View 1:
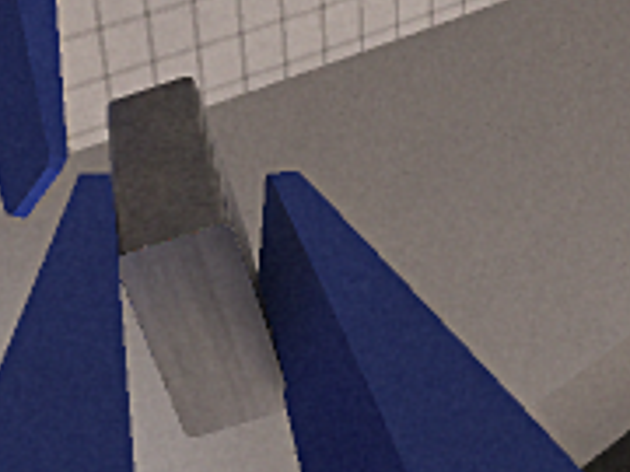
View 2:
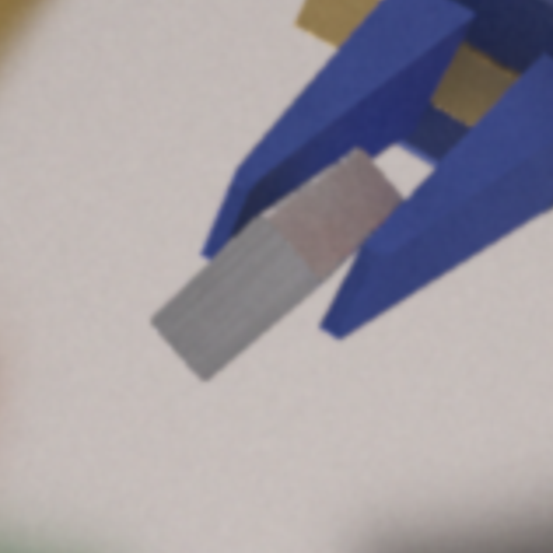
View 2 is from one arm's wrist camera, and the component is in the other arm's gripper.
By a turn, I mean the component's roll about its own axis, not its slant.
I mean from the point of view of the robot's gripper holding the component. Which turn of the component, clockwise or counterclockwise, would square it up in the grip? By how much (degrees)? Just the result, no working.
20 degrees clockwise
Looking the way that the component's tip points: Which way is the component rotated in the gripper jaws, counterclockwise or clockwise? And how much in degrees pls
20 degrees counterclockwise
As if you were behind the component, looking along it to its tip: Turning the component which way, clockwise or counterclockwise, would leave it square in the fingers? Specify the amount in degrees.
20 degrees clockwise
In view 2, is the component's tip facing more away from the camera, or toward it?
Toward
